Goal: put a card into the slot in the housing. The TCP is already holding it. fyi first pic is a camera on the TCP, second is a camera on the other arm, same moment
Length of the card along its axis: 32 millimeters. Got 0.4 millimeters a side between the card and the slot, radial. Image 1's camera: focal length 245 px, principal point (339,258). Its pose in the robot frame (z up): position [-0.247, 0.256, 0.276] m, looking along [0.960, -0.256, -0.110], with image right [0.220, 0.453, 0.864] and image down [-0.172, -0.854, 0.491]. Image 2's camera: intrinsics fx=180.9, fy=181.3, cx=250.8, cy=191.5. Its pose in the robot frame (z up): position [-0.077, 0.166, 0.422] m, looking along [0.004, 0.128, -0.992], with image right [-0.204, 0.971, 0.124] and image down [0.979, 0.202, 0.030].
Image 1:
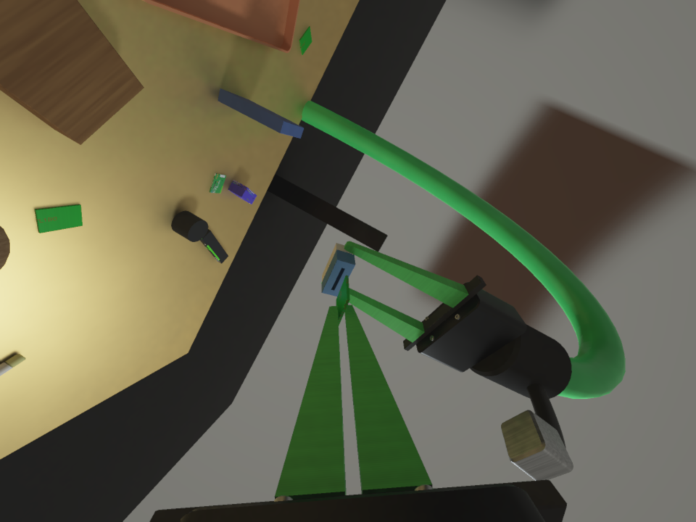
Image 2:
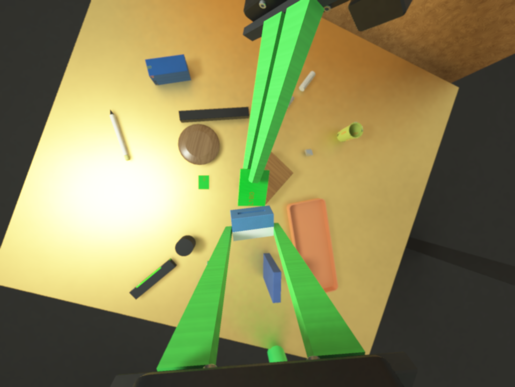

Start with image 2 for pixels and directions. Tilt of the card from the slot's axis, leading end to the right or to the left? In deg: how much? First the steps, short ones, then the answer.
Leading end at (251,205)
20 mm back along its center line: (253,183)
If it were straight, that would be at (250,184)
The difference has a component of 3.4 px to the right
At about 1.22 px/mm, that's 3.4 / 1.22 = 2.8 mm
Its tail end leans asin(2.8 / 20) = 8° that way, so its leading end points to the left
So: 8 degrees left
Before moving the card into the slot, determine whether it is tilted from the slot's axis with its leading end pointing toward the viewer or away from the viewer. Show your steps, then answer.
If it were straight, the card would be seen about 59° from end-on
It's seen about 66° from end-on
Its tail end leans 66 - 59 = 7° away from the viewer, so its leading end points toward the viewer
So: Toward
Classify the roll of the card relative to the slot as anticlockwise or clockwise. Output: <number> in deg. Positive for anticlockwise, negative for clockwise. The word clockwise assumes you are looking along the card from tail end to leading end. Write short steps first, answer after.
Across its leading end, its midline runs from (237,205) to (264,205)
Matched to the slot, that would run from (237,205) to (264,206)
So it's rolled about 2° anticlockwise
So: 2
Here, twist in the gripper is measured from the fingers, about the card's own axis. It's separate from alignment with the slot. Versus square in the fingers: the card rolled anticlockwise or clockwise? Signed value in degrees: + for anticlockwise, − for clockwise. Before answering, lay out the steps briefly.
Across its leading end, its midline runs from (237,205) to (264,205)
Square in the fingers, that would run from (239,208) to (262,203)
So it's rolled about 22° clockwise
So: -22
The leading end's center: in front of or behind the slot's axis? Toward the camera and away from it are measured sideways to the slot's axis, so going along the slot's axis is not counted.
In front
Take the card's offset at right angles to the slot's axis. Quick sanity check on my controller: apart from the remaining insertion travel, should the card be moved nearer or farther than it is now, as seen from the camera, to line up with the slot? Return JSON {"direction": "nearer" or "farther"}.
{"direction": "farther"}
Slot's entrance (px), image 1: (337,279)
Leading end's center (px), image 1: (342,287)
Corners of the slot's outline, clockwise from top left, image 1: (341,267), (345,268), (334,290), (330,289)
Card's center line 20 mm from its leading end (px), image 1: (342,302)
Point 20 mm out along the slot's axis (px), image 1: (338,297)
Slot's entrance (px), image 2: (251,211)
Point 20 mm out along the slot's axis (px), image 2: (250,191)
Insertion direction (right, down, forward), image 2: [0.04, 0.90, 0.44]
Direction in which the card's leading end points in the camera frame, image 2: [-0.10, 0.94, 0.33]
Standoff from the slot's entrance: 8.4 mm
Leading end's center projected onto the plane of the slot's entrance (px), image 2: (251,213)
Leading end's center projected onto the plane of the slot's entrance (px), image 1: (341,280)
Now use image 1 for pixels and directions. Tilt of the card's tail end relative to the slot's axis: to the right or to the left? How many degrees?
1 degree left
